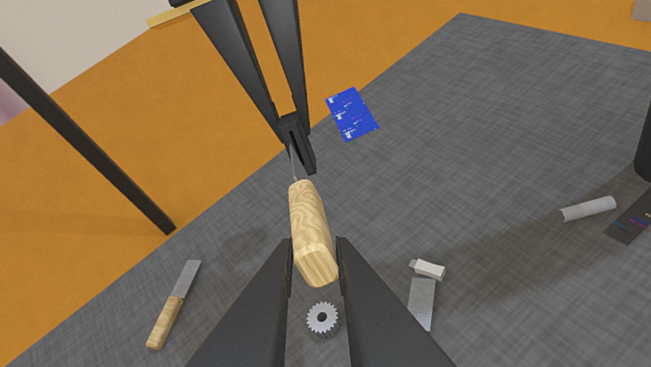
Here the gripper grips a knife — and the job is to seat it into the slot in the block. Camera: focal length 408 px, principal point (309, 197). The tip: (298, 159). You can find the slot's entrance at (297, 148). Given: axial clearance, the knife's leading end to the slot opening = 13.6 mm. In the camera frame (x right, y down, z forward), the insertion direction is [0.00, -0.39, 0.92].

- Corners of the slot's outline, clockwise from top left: (288, 131), (292, 130), (305, 165), (301, 166)
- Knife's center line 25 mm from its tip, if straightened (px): (297, 172)
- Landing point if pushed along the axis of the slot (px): (299, 153)

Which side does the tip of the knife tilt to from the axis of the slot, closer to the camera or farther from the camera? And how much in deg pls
1 deg closer

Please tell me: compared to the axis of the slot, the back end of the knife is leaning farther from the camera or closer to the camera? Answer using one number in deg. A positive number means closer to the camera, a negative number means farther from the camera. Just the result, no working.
-1

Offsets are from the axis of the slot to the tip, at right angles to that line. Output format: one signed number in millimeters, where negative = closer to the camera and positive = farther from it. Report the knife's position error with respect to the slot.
3.2

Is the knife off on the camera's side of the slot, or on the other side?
the other side

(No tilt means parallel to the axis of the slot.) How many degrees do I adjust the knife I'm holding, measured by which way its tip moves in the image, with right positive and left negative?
5°

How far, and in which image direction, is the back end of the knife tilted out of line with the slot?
5° to the right

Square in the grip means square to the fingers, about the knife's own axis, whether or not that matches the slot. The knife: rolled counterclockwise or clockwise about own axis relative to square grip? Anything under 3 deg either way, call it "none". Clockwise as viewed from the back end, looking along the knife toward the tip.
Counterclockwise

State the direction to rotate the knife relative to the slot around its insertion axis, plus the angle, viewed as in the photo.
clockwise, 7°
